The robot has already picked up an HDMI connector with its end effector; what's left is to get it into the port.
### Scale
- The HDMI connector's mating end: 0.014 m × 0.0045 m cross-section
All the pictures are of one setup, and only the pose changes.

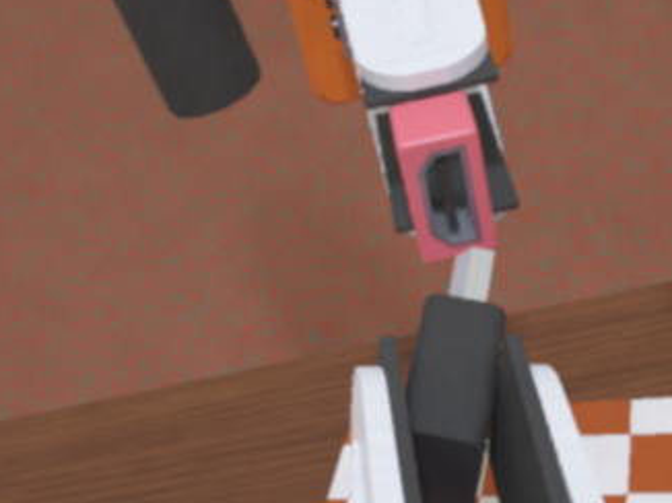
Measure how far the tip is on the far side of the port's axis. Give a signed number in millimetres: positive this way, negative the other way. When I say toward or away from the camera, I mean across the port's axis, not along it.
+5
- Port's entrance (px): x=449, y=199
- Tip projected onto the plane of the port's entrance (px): x=456, y=226

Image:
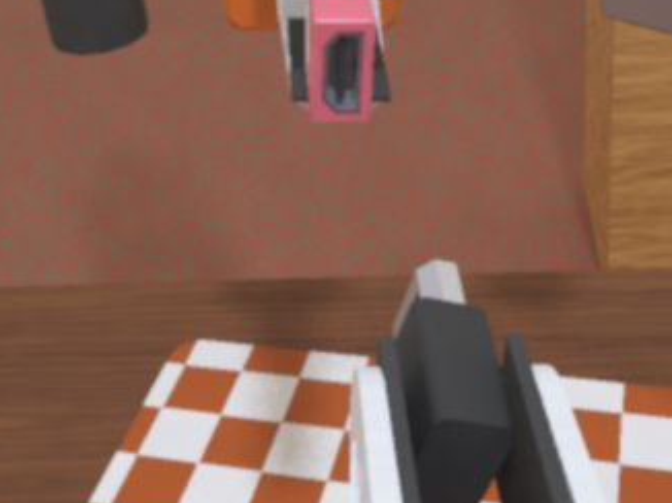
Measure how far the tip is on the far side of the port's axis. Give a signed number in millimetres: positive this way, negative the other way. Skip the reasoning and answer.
+2
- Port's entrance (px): x=342, y=73
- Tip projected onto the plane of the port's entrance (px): x=378, y=77

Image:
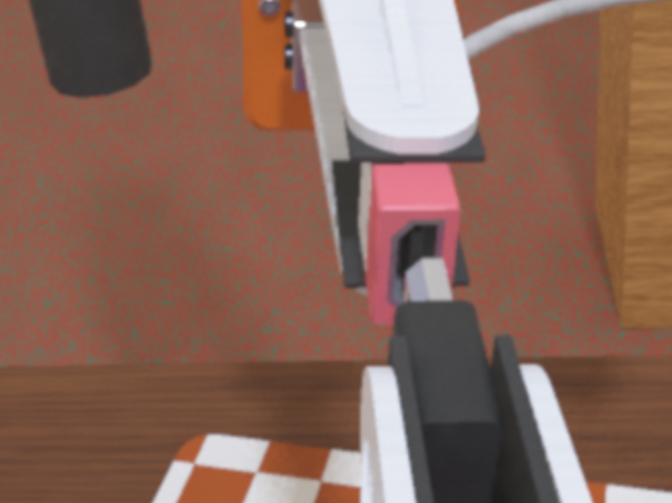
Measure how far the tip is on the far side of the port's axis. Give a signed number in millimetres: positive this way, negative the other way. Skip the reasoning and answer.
0
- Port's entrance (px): x=414, y=268
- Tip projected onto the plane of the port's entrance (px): x=414, y=268

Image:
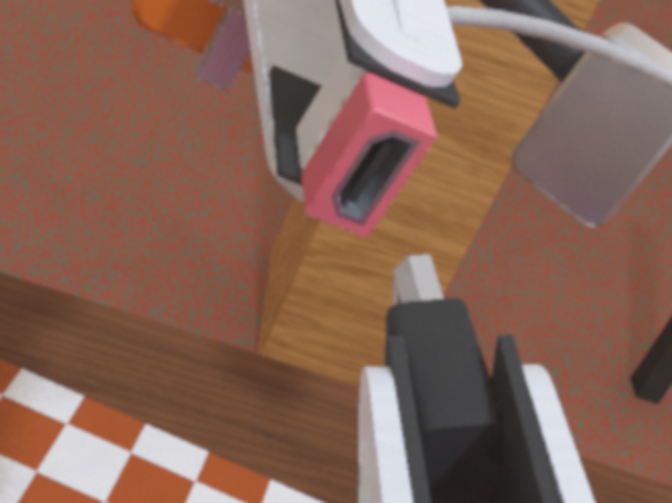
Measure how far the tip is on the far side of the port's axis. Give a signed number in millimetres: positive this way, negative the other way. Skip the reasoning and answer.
+5
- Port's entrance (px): x=370, y=176
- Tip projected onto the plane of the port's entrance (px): x=388, y=199

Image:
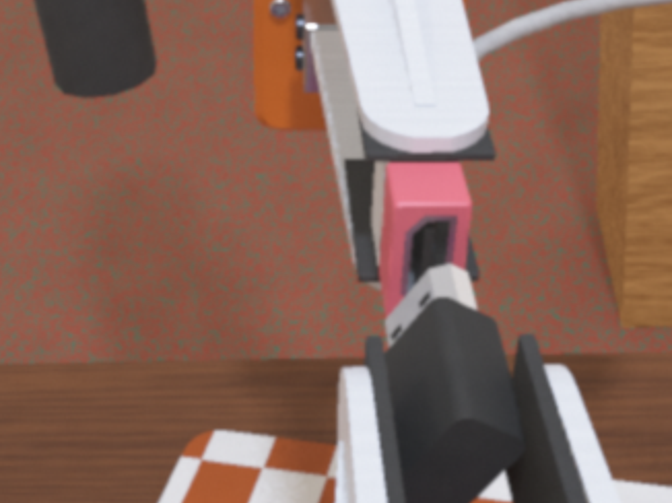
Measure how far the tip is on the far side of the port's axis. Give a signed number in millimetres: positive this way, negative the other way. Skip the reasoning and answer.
-3
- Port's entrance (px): x=427, y=263
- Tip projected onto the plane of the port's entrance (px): x=410, y=247

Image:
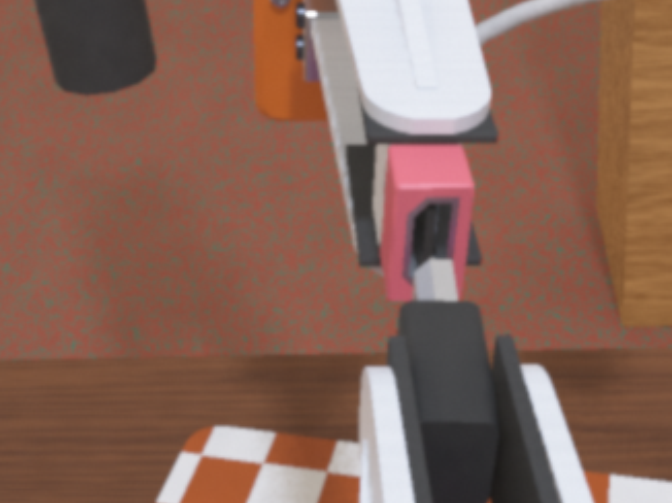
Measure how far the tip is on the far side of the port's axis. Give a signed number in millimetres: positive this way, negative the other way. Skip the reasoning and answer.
0
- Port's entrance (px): x=429, y=246
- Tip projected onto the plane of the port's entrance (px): x=418, y=246

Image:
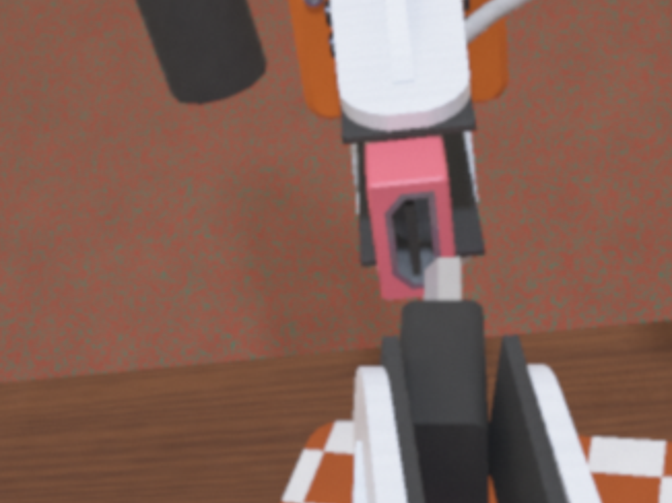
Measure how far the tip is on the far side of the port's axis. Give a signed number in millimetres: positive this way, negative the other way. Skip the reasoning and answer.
+2
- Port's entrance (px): x=413, y=242
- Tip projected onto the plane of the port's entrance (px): x=438, y=250

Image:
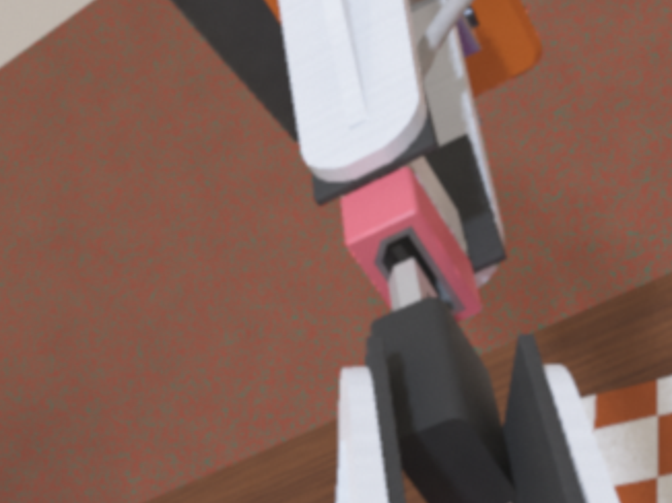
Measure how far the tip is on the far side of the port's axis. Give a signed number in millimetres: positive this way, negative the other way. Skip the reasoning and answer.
0
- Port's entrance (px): x=416, y=279
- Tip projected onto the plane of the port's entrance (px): x=416, y=278
